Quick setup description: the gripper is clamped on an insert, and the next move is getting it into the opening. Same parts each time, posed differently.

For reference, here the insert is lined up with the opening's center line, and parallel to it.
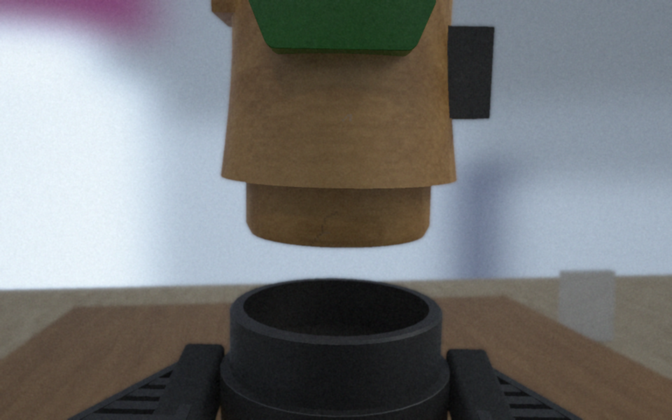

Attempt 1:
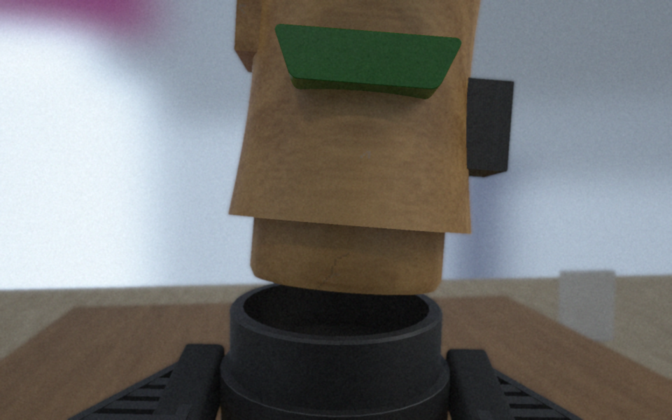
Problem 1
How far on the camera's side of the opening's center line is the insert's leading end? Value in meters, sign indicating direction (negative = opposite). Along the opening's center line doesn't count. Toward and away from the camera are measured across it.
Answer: 0.0051
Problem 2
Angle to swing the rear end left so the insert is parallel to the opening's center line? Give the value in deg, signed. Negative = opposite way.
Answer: 3
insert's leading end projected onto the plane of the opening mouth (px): (343, 314)
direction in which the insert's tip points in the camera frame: [-0.08, 1.00, -0.01]

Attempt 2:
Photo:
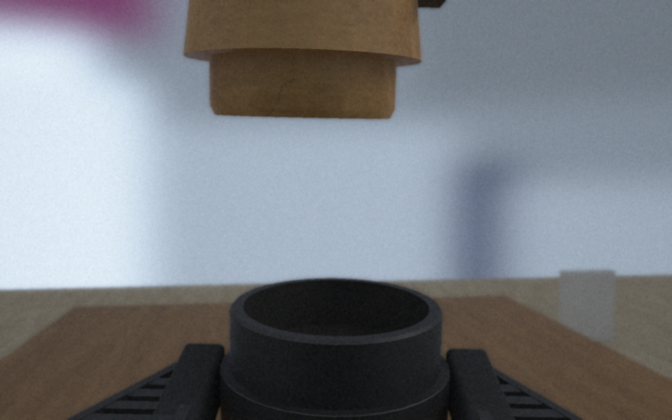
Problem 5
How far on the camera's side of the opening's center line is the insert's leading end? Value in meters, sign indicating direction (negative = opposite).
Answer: -0.0019
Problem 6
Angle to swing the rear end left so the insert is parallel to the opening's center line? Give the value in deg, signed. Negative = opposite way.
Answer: 0
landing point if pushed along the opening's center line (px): (301, 299)
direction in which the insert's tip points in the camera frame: [-0.02, 0.99, 0.17]

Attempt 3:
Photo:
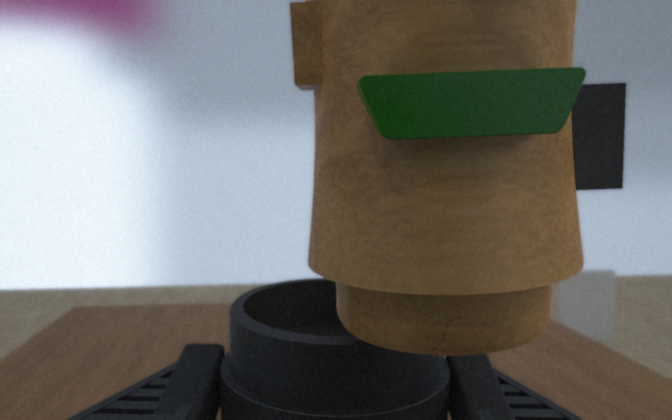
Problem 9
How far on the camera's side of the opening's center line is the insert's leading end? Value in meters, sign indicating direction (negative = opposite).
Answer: 0.0113
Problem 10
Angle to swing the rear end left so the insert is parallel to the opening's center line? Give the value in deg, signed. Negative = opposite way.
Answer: -3
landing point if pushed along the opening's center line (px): (440, 333)
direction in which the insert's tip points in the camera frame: [0.04, 0.99, 0.15]

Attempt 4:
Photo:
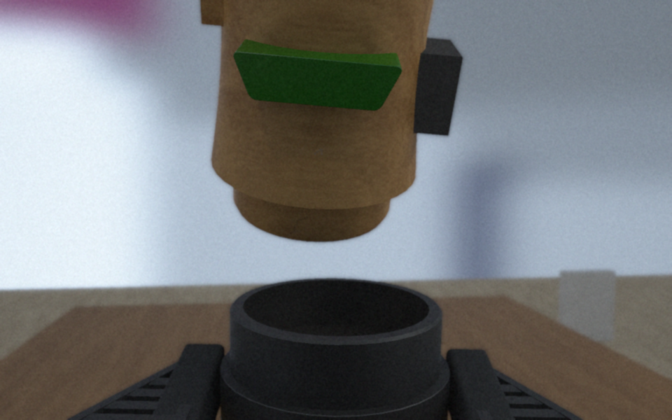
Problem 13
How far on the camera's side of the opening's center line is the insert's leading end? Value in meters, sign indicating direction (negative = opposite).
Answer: -0.0156
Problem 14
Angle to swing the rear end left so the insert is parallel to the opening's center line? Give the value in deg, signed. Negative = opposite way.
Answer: 4
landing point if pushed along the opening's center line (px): (310, 277)
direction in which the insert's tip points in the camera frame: [-0.09, 0.88, 0.46]

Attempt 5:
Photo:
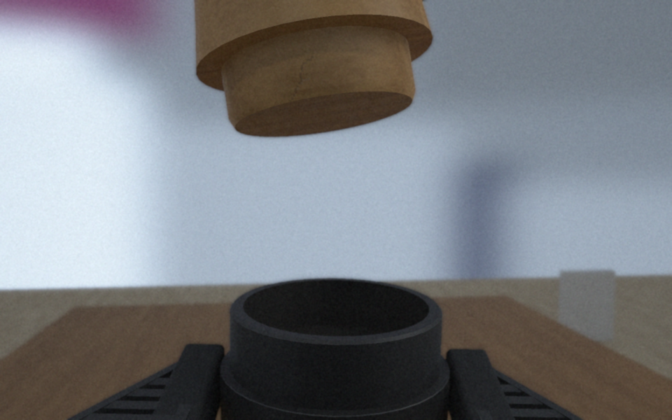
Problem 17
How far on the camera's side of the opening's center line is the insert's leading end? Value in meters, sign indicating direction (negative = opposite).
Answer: 0.0005
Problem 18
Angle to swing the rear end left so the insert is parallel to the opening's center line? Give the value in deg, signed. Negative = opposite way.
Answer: -10
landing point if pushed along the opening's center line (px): (321, 304)
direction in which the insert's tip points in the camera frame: [0.15, 0.99, -0.05]

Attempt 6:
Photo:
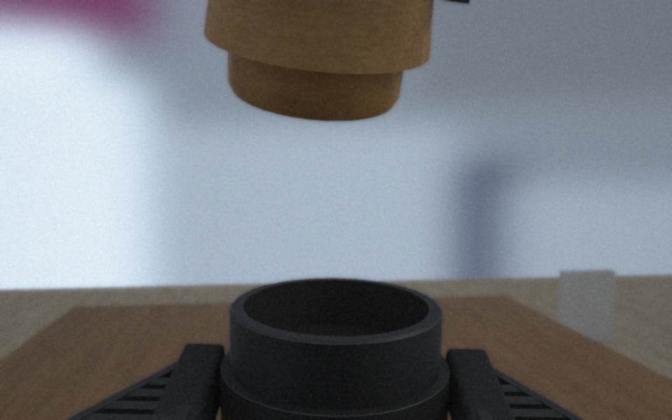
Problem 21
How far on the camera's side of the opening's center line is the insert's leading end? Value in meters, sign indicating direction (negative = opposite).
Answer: -0.0089
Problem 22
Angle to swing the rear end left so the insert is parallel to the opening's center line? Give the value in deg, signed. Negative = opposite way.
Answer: 5
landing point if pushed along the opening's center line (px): (311, 287)
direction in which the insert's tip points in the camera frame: [-0.11, 0.87, 0.48]

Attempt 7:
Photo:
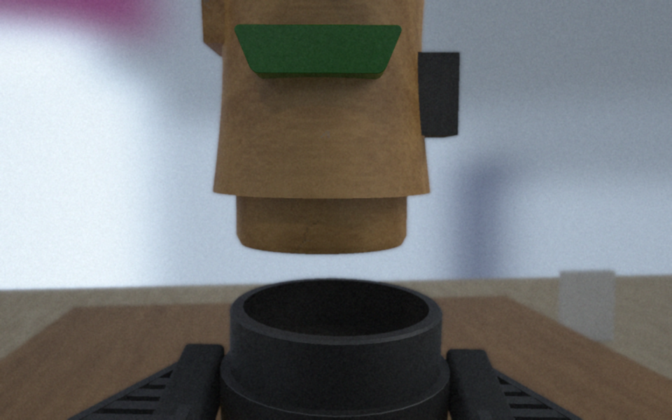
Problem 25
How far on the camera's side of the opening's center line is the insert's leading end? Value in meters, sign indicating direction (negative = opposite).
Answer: -0.0063
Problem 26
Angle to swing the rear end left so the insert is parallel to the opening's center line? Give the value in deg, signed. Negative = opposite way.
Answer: -1
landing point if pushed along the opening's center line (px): (321, 292)
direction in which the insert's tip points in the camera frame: [0.00, 1.00, 0.09]
